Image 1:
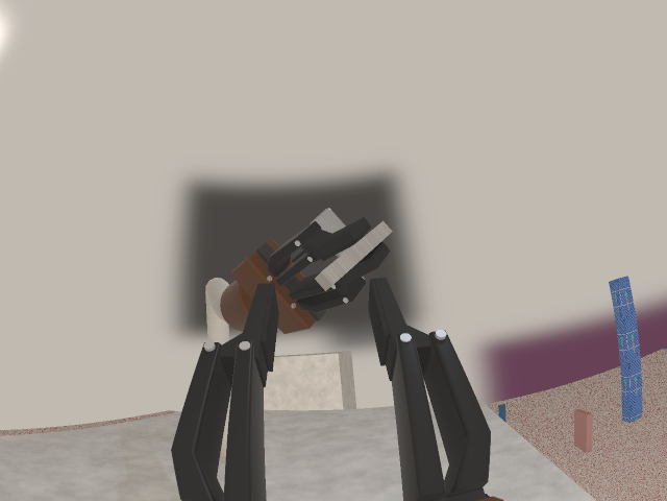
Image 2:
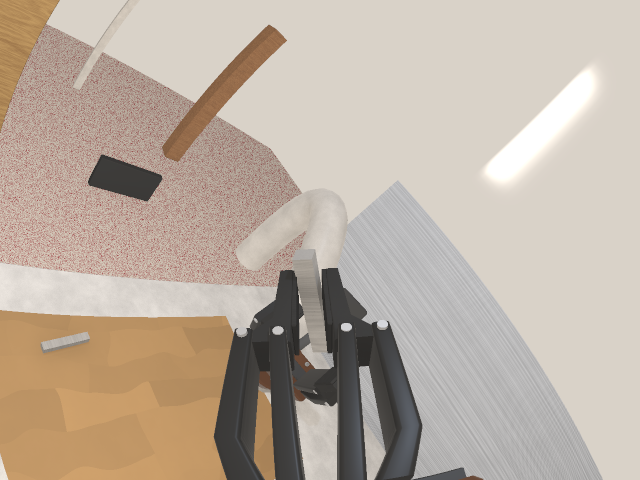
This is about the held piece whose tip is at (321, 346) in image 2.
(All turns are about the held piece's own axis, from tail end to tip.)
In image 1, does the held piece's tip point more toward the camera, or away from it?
toward
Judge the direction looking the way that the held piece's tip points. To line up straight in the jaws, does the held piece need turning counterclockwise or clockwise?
counterclockwise
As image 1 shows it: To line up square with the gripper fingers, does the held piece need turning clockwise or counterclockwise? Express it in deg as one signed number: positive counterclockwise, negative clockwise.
-11.7
